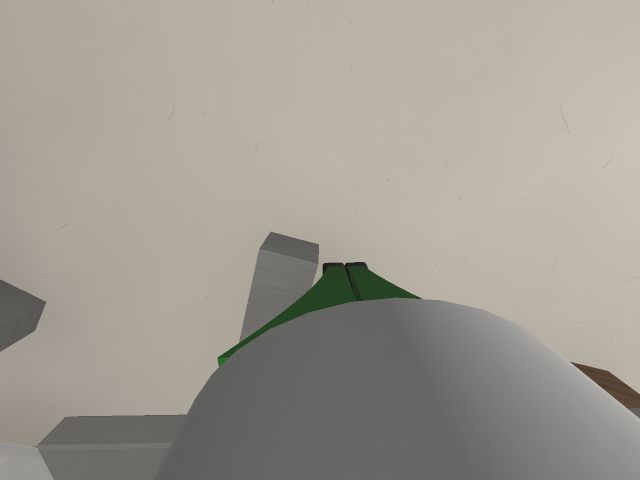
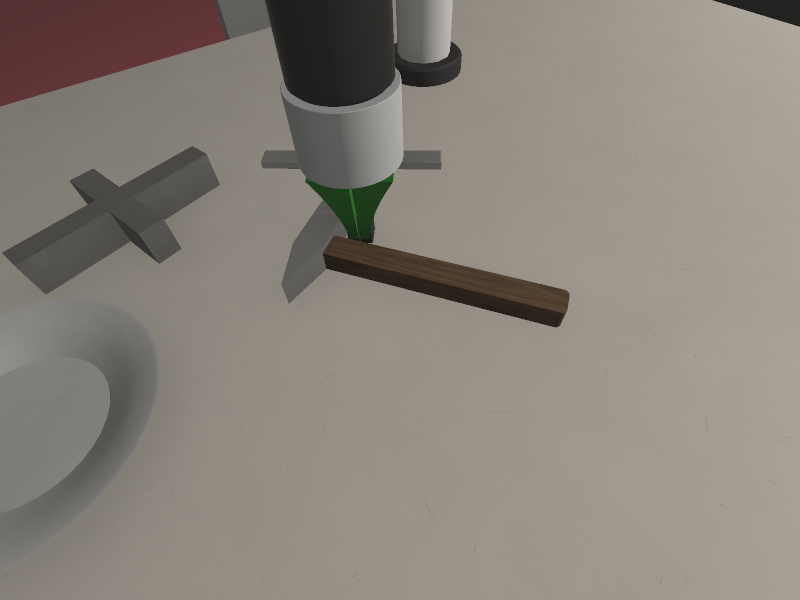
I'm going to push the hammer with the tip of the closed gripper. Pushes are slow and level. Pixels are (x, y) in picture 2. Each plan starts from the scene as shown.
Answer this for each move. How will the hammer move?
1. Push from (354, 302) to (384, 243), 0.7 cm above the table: It slides, and turns counterclockwise by about 50° (seen from above).
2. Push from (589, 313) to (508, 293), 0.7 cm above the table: It slides along with almost no turn.
